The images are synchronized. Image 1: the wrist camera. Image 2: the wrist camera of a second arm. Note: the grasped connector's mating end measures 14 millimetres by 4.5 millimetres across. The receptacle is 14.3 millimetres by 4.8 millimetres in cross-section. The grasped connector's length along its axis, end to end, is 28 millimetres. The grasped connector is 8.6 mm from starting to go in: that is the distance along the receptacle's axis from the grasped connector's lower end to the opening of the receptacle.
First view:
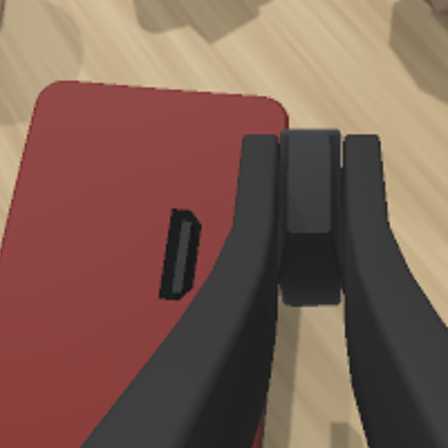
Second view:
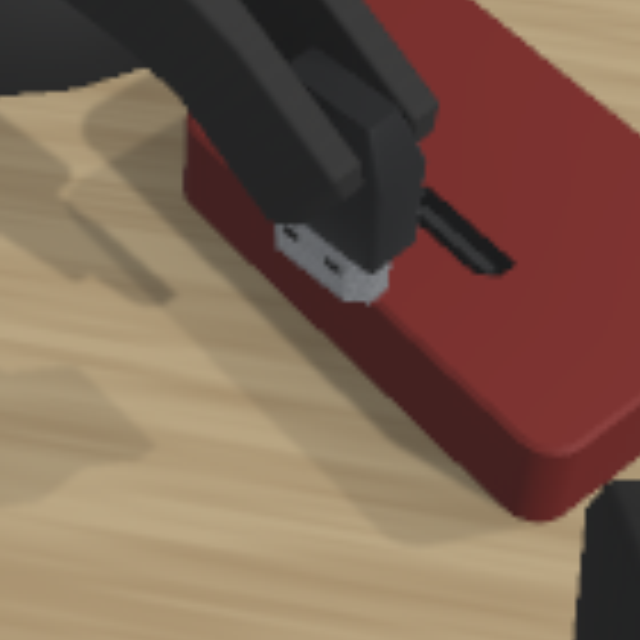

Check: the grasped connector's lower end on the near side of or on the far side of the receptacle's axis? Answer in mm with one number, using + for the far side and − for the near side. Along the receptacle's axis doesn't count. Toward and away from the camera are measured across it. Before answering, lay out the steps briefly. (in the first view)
The first view: tip at (313,258), receptacle at (181,254)
The second view: tip at (324,264), receptacle at (456,234)
Let g be the gap along the axis, d the offset away from the first view's camera, and s the offset to the right in the first view
s ≈ 18.0 mm
In the first view it looks -6.6 mm out along the axis: 0.35 g + 0.92 d - 0.17 s = -6.6
In the second view it looks -5.9 mm out along the axis: 0.62 g - 0.29 d - 0.73 s = -5.9
Solving: g = 8.4 mm, d = -7.0 mm
Final answer: -7.0
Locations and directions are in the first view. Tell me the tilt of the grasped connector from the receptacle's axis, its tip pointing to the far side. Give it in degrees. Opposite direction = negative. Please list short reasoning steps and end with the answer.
Tip at (313,258)
20 mm back along its center line: (310,207)
If it were straight, that would be at (313,202)
The difference has a component of 4.4 px to the near side
At about 7.95 px/mm, that's 4.4 / 7.95 = 0.6 mm
Its top leans asin(0.6 / 20) = 2° that way, so its tip points to the far side
Final answer: 2
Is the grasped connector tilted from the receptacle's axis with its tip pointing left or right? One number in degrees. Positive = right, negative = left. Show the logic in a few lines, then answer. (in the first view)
Tip at (313,258)
20 mm back along its center line: (310,207)
If it were straight, that would be at (313,202)
The difference has a component of 4.4 px left
At about 8.65 px/mm, that's 4.4 / 8.65 = 0.5 mm
Its top leans asin(0.5 / 20) = 1° that way, so its tip points right
Final answer: 1
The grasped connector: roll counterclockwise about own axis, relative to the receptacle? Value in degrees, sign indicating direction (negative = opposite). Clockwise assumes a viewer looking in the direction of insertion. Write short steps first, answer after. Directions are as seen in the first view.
Across its tip, its midline runs from (296,258) to (330,257)
Matched to the receptacle, that would run from (296,257) to (330,259)
So it's rolled about 4° counterclockwise
Final answer: 4
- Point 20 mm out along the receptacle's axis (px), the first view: (162,202)
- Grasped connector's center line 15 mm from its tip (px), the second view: (332,172)
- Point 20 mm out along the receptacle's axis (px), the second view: (477,120)
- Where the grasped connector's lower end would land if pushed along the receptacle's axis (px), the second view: (318,310)
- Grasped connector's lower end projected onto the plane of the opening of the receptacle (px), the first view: (313,277)
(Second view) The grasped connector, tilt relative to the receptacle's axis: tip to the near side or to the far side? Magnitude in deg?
Near side, 2°
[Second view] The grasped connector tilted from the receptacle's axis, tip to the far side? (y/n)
No
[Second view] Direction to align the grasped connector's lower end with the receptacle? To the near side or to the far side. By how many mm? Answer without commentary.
Far side, 13.6 mm
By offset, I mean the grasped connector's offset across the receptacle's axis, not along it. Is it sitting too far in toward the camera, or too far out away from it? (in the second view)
Too far in toward the camera
